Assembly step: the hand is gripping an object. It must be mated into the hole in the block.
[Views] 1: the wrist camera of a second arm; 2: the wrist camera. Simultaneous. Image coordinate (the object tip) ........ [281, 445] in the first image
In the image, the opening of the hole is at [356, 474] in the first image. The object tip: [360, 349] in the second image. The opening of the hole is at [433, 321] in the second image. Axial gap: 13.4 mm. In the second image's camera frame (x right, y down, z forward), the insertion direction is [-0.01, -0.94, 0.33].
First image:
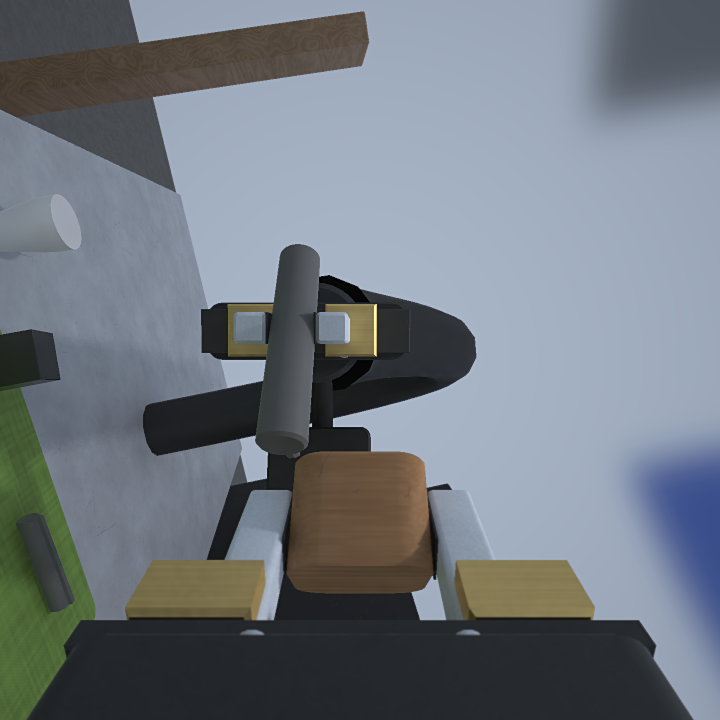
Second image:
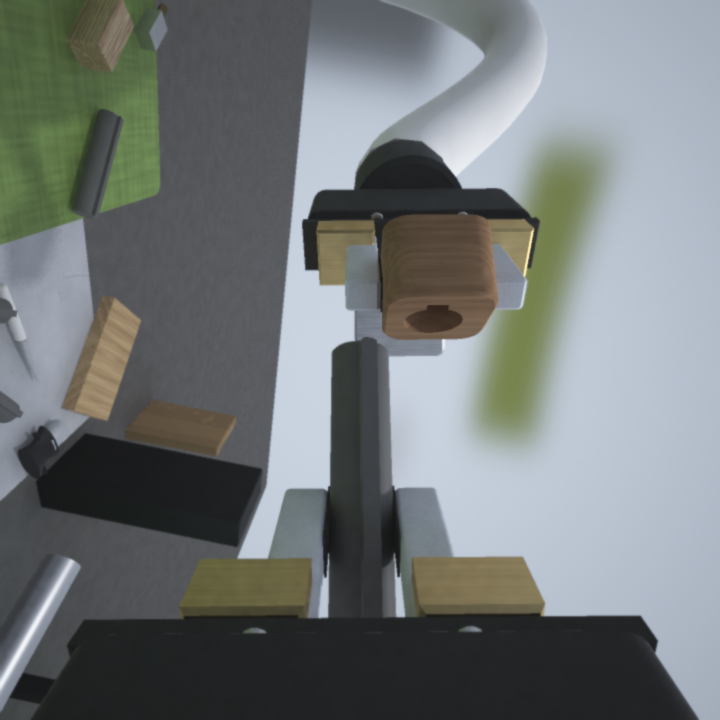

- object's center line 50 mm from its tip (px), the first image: [294, 319]
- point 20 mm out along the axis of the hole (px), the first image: [356, 409]
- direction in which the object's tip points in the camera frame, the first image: [0.00, 0.82, -0.57]
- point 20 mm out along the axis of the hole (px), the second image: [436, 382]
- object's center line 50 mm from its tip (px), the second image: [361, 536]
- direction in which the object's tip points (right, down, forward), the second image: [-0.01, -0.94, 0.33]
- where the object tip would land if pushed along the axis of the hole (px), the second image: [359, 307]
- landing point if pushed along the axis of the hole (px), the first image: [277, 488]

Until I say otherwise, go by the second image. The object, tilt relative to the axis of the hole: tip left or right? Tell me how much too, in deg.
0°

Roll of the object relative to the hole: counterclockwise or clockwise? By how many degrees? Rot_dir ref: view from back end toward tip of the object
clockwise, 13°

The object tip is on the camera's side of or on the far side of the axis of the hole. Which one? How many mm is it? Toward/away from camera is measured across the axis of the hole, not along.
camera's side, 12.7 mm

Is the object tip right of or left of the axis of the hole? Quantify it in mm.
left, 22.1 mm

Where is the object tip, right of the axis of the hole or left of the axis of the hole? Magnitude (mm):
left, 22.1 mm
